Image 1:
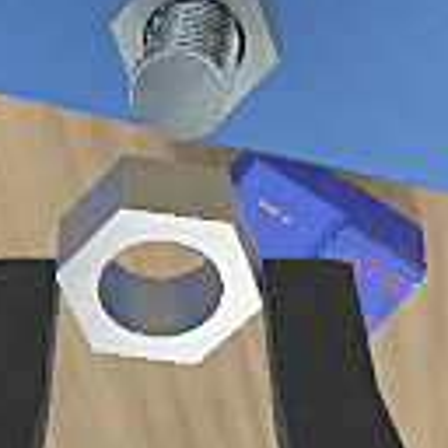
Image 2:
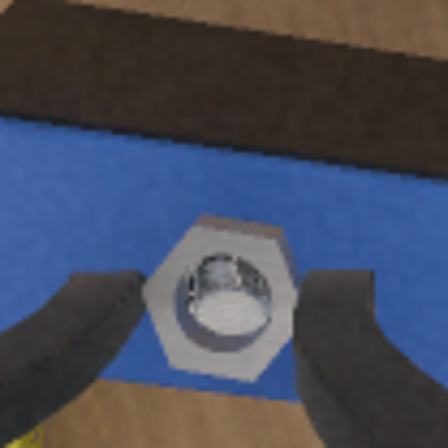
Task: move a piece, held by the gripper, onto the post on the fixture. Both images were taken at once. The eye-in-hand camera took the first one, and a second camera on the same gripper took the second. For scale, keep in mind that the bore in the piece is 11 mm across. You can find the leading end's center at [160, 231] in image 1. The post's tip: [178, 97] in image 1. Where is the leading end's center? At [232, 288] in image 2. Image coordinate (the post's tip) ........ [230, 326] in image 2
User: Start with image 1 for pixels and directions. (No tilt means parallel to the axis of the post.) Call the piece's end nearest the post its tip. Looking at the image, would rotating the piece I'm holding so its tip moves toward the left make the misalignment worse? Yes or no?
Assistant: Yes

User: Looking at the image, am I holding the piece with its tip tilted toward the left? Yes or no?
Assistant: Yes

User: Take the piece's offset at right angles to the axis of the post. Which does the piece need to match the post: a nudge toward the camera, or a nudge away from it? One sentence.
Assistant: It needs a nudge toward the camera.

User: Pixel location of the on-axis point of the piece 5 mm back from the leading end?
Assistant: [160, 265]

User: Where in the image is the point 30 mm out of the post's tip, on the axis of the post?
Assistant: [131, 263]

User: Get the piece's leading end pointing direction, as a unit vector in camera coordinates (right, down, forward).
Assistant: [0.00, -0.53, 0.85]

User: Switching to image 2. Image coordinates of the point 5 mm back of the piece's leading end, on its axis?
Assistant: [227, 297]

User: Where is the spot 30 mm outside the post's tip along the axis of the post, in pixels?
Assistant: [235, 417]

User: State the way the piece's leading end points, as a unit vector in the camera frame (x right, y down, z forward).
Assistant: [0.02, -0.13, 0.99]

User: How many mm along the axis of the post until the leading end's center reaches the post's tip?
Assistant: 11 mm

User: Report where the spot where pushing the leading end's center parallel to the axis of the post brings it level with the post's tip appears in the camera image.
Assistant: [230, 260]

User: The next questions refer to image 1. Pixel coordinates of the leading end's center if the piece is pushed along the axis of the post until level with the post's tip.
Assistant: [175, 172]

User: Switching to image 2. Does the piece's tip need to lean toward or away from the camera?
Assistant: It needs to lean toward the camera.

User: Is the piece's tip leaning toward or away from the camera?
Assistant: It's leaning away from the camera.
